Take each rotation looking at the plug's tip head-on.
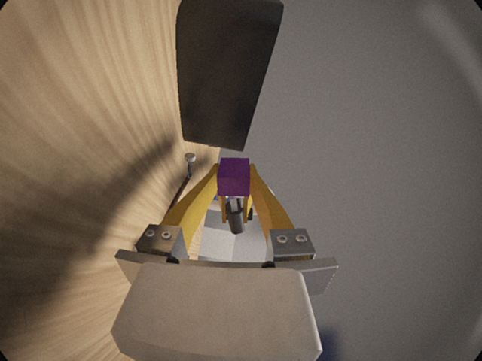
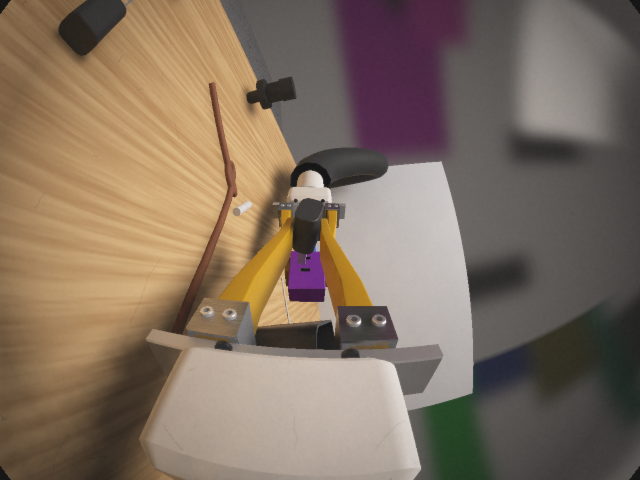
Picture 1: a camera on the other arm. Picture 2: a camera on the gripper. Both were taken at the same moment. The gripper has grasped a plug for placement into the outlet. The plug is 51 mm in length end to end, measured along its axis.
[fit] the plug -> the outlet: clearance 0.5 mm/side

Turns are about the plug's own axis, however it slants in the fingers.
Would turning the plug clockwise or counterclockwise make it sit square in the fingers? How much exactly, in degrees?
14° clockwise

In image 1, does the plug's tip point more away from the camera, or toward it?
toward
